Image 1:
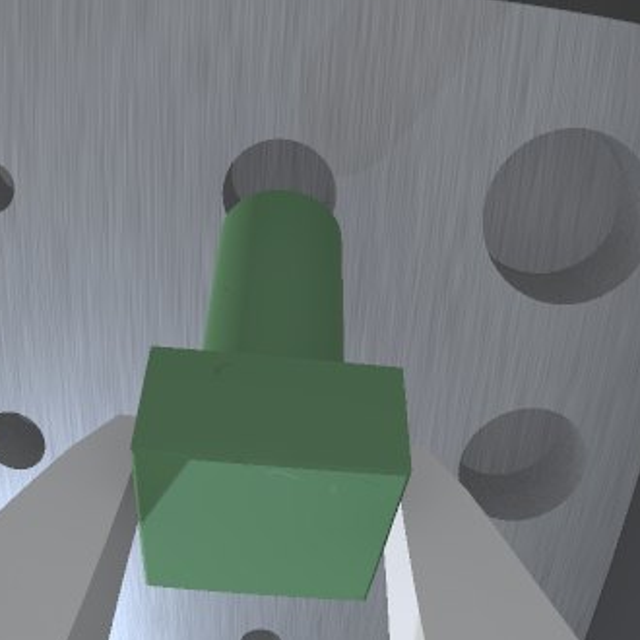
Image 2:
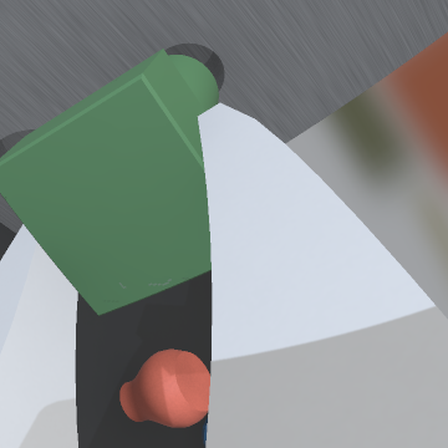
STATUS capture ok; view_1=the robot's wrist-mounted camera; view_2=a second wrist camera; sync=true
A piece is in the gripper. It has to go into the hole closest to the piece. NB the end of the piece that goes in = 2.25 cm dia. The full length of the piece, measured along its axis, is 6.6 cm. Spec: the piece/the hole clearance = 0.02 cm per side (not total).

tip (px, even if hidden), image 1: x=281, y=233
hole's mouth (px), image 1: x=279, y=194
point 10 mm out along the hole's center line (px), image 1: x=277, y=206
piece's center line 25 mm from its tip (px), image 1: x=275, y=324
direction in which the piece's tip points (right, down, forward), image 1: [-0.01, -0.74, 0.67]
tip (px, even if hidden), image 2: x=178, y=93
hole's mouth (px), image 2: x=186, y=77
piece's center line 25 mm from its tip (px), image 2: x=162, y=124
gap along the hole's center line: 13 mm
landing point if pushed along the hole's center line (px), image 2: x=174, y=69
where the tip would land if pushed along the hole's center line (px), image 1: x=283, y=216
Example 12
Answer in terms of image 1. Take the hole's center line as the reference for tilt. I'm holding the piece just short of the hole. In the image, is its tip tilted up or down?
Up
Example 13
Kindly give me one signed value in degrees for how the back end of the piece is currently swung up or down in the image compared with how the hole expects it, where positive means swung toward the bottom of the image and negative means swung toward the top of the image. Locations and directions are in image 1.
+20.6°
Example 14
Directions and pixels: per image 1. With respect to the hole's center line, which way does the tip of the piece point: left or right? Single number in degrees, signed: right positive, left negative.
1.3
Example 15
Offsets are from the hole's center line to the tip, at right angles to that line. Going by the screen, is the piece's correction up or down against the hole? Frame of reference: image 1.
The correction is up on the screen.
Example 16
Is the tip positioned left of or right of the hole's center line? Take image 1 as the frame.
right
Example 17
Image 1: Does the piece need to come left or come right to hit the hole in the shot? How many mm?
Left, 1 mm
